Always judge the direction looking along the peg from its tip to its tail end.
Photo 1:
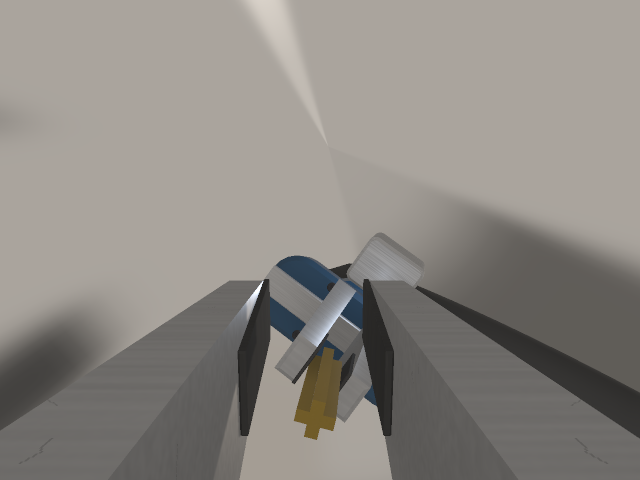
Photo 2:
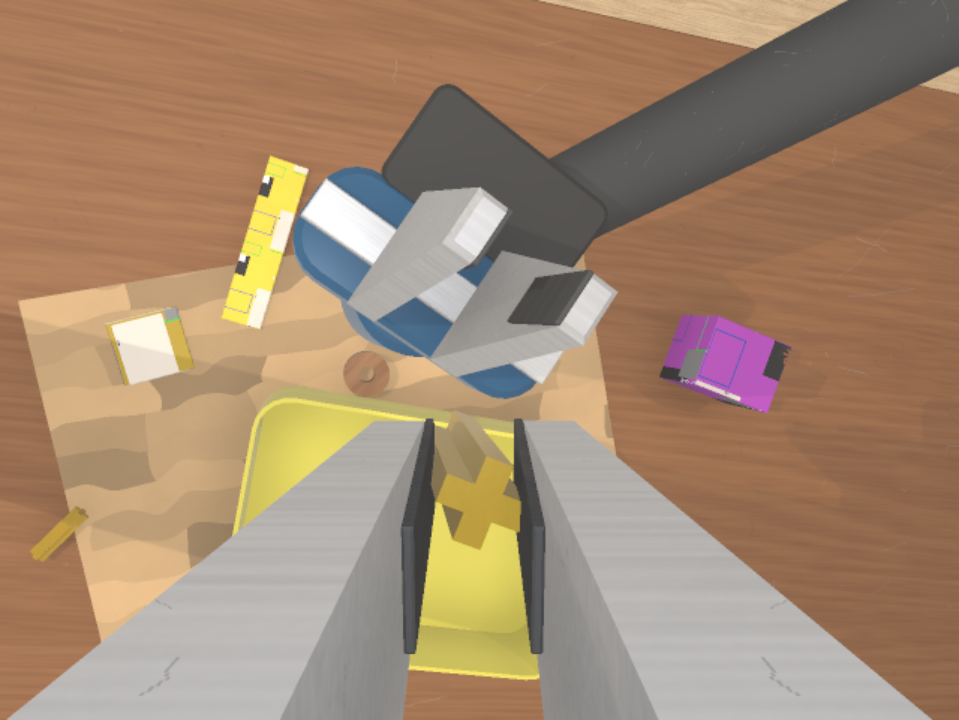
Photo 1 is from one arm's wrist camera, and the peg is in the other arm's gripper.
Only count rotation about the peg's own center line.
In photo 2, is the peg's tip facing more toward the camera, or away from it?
Away

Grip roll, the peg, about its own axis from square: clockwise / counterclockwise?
Counterclockwise

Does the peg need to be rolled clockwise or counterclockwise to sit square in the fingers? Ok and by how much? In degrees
Clockwise, 22.1 degrees
